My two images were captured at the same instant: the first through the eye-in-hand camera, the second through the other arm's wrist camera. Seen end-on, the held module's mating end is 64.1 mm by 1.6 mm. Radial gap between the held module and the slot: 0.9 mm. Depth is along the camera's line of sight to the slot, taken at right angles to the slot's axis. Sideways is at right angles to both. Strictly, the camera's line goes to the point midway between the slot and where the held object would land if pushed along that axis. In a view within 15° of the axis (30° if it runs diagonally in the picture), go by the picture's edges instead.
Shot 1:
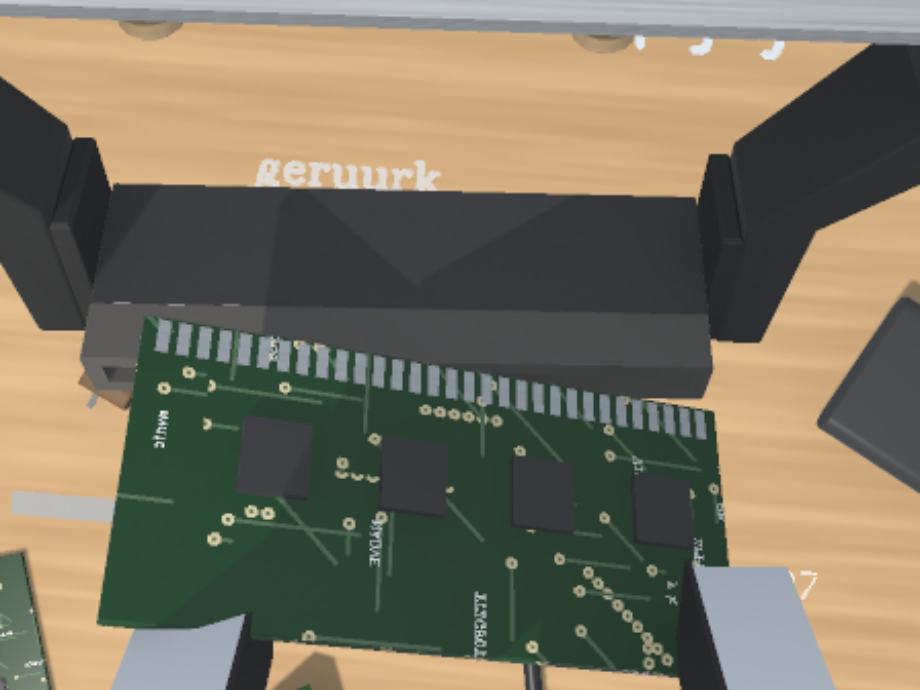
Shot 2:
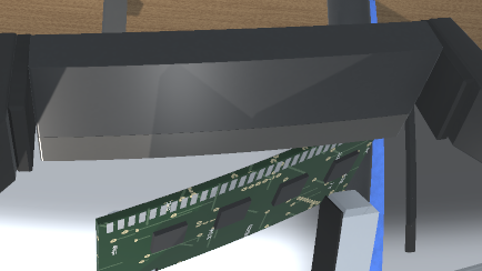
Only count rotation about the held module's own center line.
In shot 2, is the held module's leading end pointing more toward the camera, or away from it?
toward

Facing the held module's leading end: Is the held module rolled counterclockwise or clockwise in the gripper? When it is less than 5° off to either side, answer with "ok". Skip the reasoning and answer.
counterclockwise
